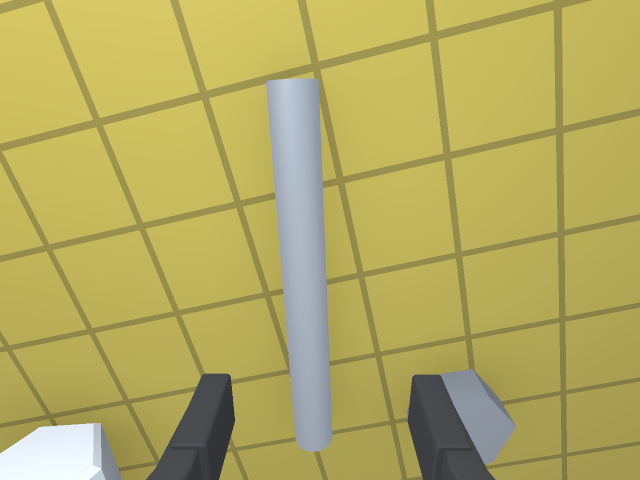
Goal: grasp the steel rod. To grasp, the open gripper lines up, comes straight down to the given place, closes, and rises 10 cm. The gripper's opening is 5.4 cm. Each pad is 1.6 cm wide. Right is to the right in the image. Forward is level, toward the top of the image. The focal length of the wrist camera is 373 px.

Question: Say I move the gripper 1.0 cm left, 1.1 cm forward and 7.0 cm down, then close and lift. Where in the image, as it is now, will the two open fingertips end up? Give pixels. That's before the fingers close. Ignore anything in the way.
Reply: (244, 269) and (358, 270)

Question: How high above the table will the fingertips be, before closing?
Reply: 0.8 cm

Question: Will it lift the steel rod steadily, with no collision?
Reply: Yes

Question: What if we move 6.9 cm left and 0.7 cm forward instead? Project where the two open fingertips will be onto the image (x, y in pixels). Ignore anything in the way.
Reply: (2, 377) and (181, 378)

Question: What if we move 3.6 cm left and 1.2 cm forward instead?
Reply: (110, 365) and (292, 366)
